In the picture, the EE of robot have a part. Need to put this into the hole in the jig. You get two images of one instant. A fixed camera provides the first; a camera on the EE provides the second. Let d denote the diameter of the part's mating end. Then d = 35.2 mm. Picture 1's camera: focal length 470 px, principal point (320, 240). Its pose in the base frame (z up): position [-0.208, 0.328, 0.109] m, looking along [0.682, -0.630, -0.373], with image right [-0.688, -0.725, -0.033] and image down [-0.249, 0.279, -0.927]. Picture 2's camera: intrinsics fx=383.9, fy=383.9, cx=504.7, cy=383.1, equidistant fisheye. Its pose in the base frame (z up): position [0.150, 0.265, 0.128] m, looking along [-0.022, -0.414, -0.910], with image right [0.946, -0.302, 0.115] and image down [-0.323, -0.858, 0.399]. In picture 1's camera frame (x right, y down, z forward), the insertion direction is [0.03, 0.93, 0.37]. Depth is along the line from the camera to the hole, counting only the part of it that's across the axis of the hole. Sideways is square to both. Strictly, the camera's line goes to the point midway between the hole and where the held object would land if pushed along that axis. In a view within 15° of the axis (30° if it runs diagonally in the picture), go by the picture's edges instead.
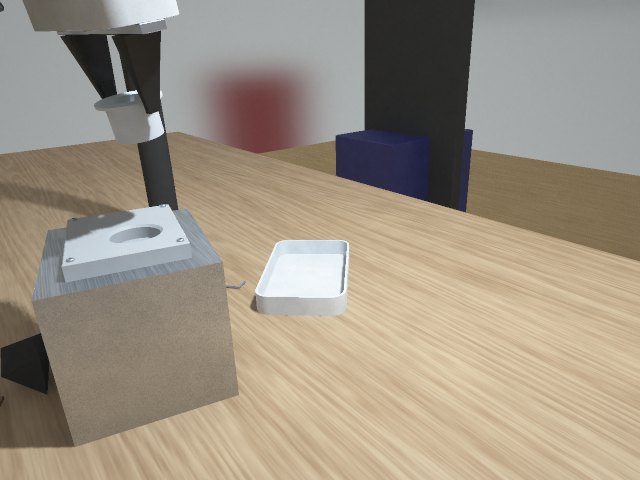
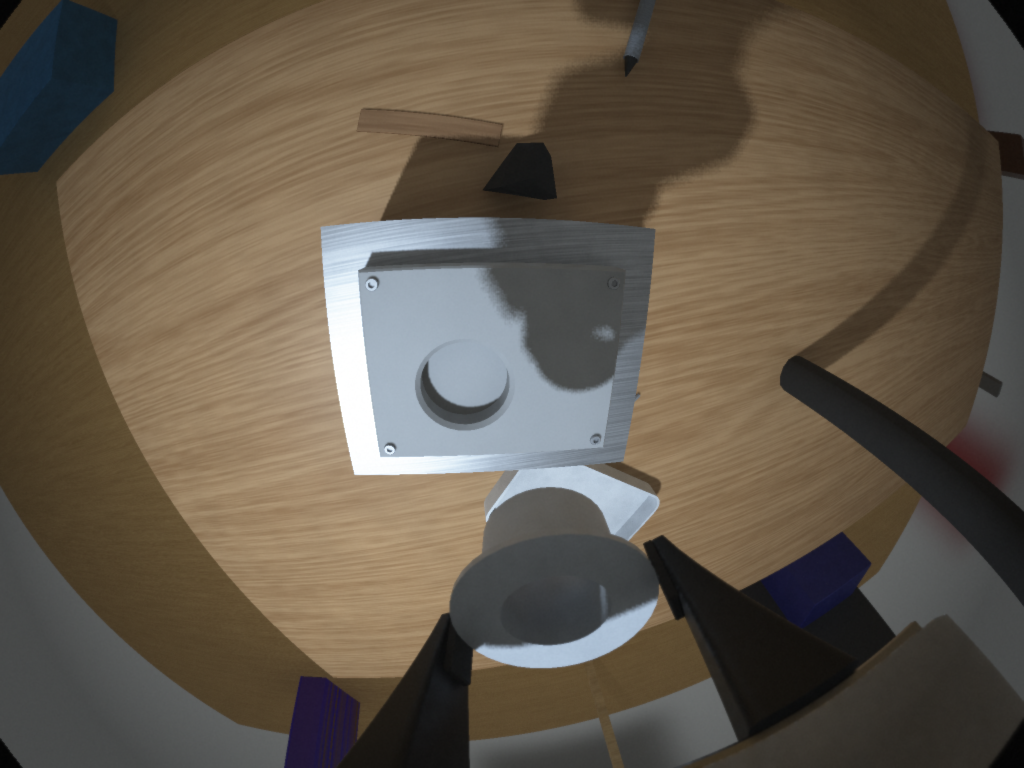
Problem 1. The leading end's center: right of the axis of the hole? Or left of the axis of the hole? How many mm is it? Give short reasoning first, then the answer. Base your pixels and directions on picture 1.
Leading end at (140, 135), hole at (135, 233)
Gap along the axis ≈ 68.1 mm
Pushed straight in, it lands at (155, 221)
Its miss has a component of 22.1 px right
Scale that way ≈ 1.36 px/mm
Offset = 22.1 / 1.36 = 16.2 mm
So: 16.2 mm right
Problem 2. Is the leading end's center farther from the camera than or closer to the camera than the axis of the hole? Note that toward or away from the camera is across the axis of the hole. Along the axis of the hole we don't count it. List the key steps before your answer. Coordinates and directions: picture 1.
Picture 1: leading end at (140, 135), hole at (135, 233)
Picture 2: leading end at (545, 539), hole at (465, 387)
Let g be the gap along the axis, d the offset away from picture 1's camera, and s the offset to the right in picture 1
s ≈ 16.2 mm
In picture 1 it looks 71.1 mm out along the axis: 0.95 g + 0.32 d - 0.01 s = 71.1
In picture 2 it looks 19.8 mm across the axis (right is positive): 1.0 d - 0.06 s = 19.8
Solving: g = 68.0 mm, d = 20.8 mm
So: farther
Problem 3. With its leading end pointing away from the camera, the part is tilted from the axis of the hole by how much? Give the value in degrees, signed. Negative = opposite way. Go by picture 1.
7
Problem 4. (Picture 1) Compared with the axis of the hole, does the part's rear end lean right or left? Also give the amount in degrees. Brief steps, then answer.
Leading end at (140, 135)
20 mm back along its center line: (132, 109)
If it were straight, that would be at (135, 108)
The difference has a component of 3.9 px left
At about 1.45 px/mm, that's 3.9 / 1.45 = 2.7 mm
Its rear end leans asin(2.7 / 20) = 8° that way, so its leading end points right
So: 8 deg left
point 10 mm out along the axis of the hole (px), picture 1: (132, 220)
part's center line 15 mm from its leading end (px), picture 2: (551, 575)
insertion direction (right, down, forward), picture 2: [-0.11, -0.40, 0.91]
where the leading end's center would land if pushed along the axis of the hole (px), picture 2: (513, 422)
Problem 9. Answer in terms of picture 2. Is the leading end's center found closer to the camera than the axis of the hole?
no
